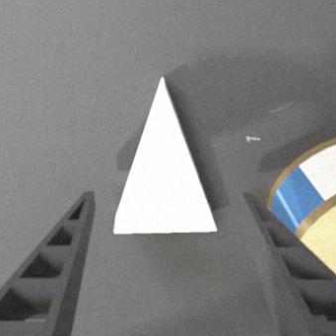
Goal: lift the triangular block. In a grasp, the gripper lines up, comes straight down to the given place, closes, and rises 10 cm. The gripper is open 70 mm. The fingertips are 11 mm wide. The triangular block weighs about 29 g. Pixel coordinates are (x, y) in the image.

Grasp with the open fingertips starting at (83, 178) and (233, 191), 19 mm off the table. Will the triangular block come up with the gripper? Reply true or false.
false
